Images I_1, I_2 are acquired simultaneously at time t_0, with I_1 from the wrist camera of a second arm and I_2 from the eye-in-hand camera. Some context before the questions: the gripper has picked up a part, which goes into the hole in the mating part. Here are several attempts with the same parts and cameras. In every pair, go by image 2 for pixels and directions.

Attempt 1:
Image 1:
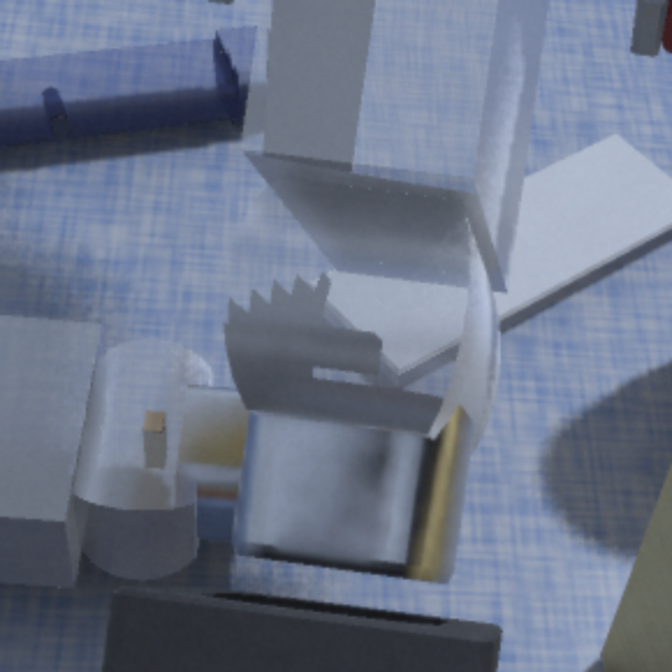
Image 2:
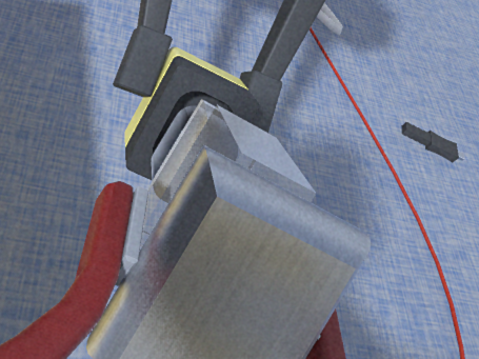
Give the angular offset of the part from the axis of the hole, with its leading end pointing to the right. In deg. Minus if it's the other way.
+1
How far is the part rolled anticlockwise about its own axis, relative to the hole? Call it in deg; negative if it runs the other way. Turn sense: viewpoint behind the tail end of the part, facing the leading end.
-3
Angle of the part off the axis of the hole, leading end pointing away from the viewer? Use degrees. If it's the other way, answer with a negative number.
0

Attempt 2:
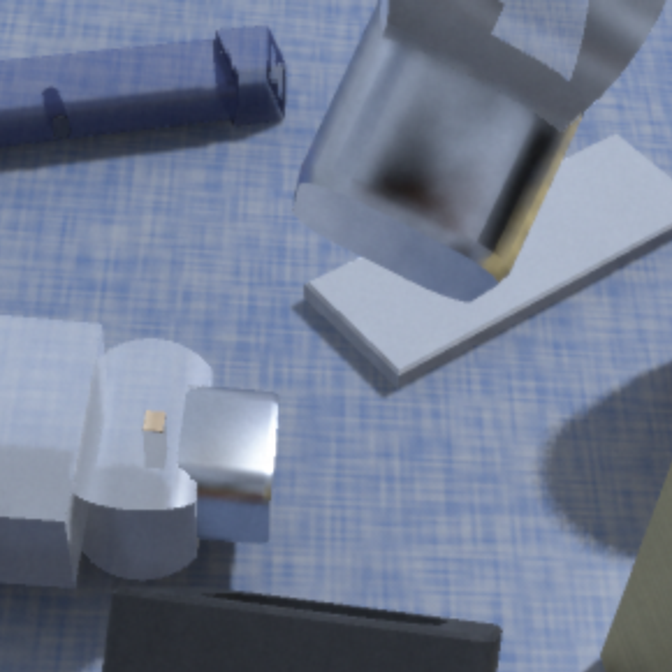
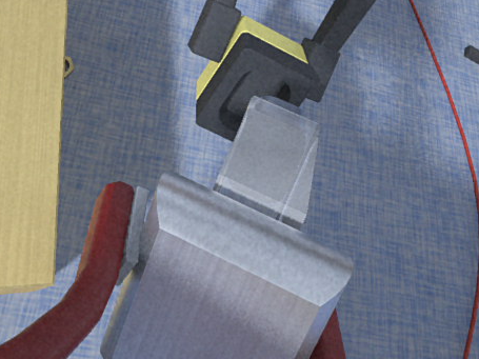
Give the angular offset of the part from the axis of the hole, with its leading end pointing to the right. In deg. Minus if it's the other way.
+14
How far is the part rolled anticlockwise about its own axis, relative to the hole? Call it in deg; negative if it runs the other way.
+12
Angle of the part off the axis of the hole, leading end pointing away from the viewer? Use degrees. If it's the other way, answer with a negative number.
+11

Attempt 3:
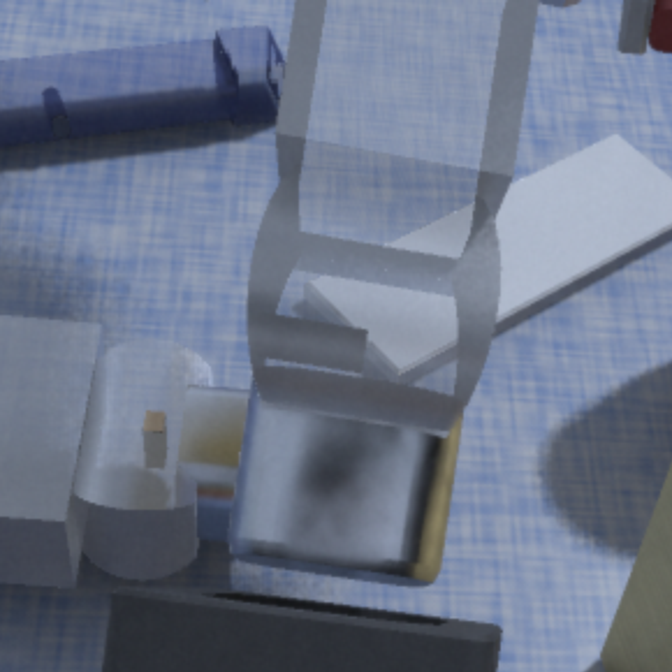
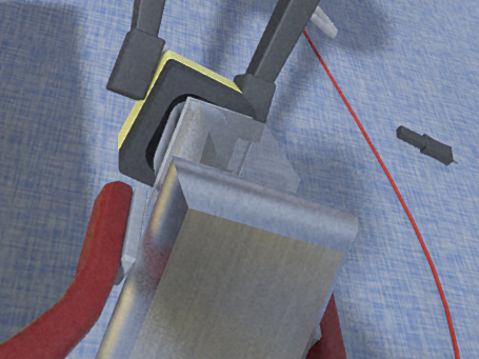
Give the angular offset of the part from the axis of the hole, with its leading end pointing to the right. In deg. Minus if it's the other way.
+2
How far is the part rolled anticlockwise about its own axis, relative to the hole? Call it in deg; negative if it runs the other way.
+8
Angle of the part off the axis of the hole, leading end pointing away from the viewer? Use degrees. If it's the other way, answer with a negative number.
-1
